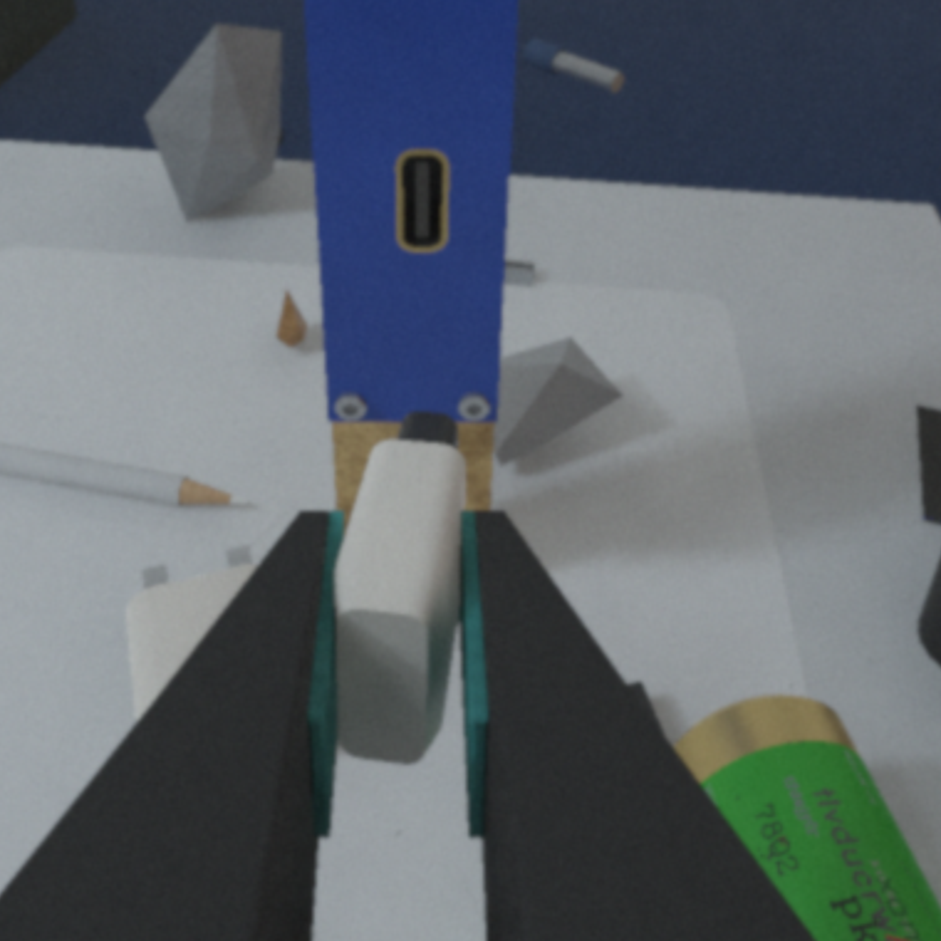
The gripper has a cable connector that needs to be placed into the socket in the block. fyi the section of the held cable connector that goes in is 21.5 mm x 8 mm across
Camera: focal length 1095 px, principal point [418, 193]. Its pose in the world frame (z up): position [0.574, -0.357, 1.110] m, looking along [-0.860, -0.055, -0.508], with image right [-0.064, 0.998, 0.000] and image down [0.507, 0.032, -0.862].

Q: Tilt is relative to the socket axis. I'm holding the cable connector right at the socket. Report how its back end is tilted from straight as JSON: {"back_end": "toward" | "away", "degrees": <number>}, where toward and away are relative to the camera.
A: {"back_end": "toward", "degrees": 9}
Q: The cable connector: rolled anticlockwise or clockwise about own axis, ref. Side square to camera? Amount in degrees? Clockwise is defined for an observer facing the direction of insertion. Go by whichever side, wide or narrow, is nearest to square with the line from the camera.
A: Anticlockwise, 10 degrees
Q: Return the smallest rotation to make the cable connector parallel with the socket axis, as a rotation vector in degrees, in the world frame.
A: [-1, 9, 8]
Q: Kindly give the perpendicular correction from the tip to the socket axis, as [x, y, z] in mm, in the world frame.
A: [0.0, -0.7, 0.5]
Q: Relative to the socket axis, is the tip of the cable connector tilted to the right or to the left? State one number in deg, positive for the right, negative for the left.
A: 8
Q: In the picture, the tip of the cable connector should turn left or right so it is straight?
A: left
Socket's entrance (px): [422, 202]
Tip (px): [428, 475]
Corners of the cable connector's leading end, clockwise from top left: [401, 408], [458, 413], [455, 539], [400, 534]
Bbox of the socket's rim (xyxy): [401, 154, 443, 247]
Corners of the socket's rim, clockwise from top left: [401, 154], [443, 154], [442, 247], [402, 247]
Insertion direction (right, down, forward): [0.00, -0.51, 0.86]
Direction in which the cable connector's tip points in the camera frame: [0.14, -0.36, 0.92]
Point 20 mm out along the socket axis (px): [422, 257]
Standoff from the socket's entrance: 74.6 mm
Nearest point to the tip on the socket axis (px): [423, 472]
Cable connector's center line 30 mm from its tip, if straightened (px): [431, 660]
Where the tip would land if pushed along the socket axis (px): [425, 204]
